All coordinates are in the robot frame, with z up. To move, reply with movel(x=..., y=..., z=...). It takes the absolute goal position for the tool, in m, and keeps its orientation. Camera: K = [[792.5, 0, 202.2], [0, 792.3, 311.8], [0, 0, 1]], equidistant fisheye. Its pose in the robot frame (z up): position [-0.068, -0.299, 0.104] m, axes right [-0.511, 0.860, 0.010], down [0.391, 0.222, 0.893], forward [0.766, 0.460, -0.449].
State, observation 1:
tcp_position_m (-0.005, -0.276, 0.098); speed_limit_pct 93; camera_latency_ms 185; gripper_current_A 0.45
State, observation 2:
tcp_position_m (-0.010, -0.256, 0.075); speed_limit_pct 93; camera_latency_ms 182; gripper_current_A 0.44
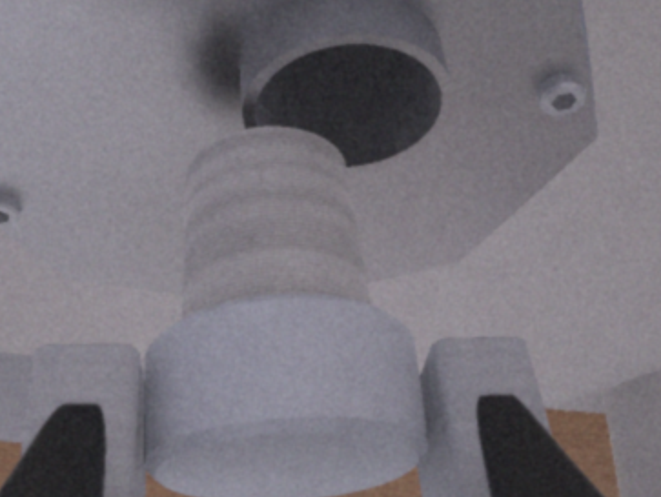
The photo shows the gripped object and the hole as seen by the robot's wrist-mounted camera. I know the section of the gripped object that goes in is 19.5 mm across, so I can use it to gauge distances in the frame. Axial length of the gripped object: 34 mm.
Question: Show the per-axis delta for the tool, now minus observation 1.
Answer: (-0.005, 0.020, -0.023)
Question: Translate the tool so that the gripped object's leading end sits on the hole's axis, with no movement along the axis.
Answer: movel(x=-0.022, y=-0.254, z=0.075)
